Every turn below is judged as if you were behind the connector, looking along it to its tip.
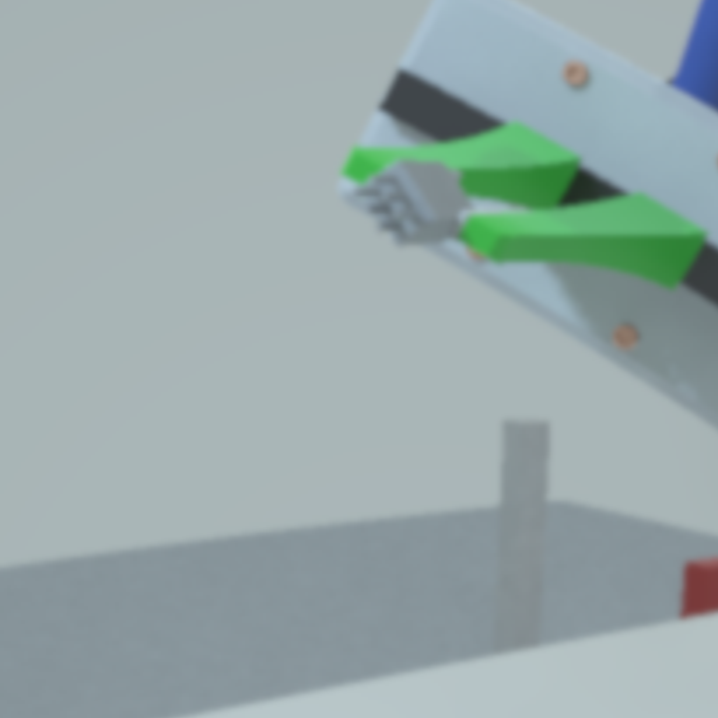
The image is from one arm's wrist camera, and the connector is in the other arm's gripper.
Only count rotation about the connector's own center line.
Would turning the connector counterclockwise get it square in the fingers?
no
